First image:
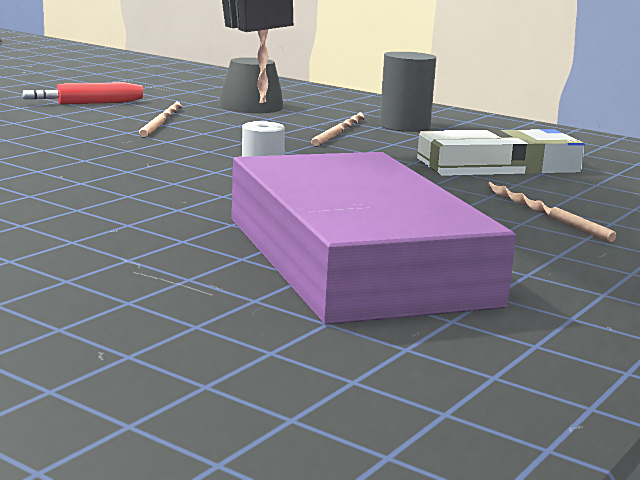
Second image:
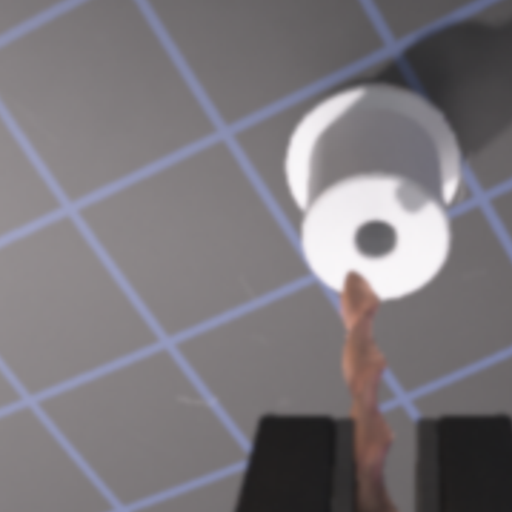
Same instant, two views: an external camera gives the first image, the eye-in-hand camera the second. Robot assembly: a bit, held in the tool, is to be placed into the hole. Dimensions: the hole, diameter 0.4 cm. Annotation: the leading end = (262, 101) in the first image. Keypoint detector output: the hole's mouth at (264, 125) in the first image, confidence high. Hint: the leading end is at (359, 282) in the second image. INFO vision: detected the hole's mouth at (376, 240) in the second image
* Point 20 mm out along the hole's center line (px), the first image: (266, 61)
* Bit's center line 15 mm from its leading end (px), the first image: (262, 53)
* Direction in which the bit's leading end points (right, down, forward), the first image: [-0.02, 0.93, 0.36]
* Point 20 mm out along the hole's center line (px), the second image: (382, 371)
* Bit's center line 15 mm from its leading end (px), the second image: (367, 396)
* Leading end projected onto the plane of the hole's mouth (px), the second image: (359, 240)
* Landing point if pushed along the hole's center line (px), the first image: (262, 124)

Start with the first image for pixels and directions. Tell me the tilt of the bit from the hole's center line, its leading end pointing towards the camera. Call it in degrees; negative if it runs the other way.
-2.7

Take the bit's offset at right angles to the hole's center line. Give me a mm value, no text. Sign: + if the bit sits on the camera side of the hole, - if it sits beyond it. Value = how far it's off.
-1.5

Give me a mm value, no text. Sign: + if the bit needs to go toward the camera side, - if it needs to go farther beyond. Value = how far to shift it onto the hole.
1.5

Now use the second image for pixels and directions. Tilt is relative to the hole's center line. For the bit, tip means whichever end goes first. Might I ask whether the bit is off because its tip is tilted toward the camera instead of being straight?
Yes

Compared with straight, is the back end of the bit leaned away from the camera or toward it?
Away from the camera
